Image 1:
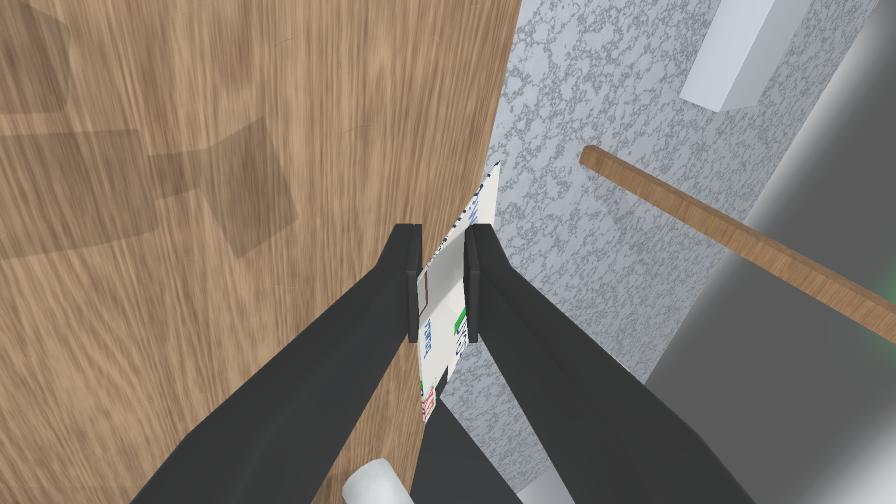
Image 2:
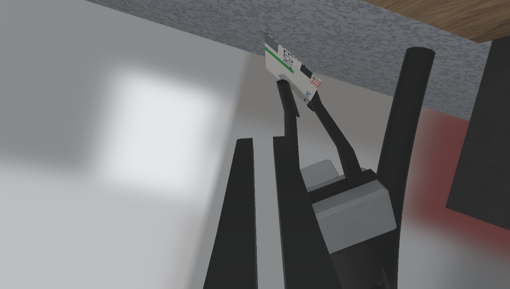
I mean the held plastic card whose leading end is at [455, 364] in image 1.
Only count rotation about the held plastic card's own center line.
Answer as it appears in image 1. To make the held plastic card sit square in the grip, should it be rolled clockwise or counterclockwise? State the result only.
Counterclockwise
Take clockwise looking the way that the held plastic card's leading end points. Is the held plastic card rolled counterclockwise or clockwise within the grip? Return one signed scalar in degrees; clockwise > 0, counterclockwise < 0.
27
